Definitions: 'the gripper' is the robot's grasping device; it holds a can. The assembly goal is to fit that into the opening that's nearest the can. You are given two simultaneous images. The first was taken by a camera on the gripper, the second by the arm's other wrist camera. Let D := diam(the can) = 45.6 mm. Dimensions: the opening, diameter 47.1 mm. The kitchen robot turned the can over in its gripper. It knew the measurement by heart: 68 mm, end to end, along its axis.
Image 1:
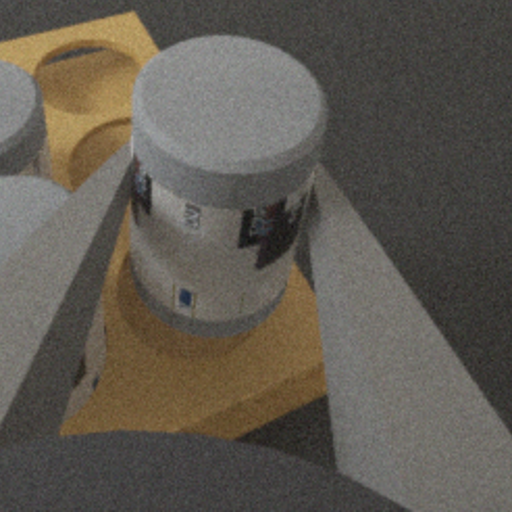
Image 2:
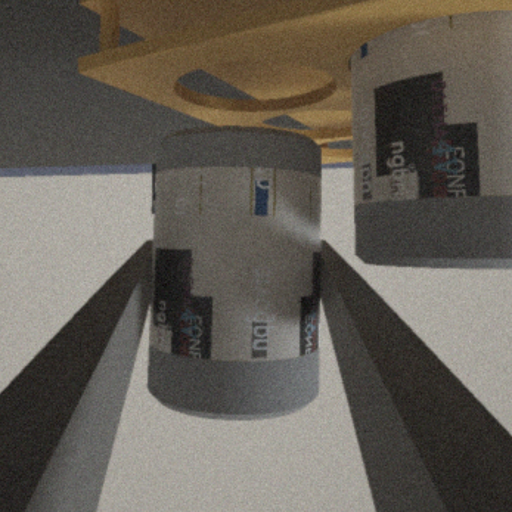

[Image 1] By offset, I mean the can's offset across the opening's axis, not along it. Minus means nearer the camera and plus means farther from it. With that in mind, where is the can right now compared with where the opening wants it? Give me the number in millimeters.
-3.8 mm
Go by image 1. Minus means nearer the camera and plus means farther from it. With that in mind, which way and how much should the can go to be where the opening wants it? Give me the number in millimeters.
+3.8 mm
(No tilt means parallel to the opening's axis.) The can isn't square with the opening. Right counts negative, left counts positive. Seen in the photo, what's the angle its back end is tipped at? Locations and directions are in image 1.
-1.5°
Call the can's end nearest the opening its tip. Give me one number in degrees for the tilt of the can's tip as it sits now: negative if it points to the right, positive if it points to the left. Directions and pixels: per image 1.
+1.5°
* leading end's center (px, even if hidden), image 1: (208, 264)
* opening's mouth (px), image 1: (192, 283)
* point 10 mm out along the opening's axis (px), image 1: (193, 264)
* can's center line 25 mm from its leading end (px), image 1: (215, 209)
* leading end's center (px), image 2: (239, 142)
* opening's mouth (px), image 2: (254, 90)
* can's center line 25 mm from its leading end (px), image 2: (237, 232)
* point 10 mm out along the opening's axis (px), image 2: (255, 124)
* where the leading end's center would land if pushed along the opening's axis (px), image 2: (239, 86)
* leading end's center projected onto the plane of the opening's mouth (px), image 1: (206, 296)
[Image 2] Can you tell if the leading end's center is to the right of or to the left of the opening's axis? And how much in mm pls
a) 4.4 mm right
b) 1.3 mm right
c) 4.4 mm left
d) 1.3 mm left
c
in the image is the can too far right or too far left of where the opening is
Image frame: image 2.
too far left
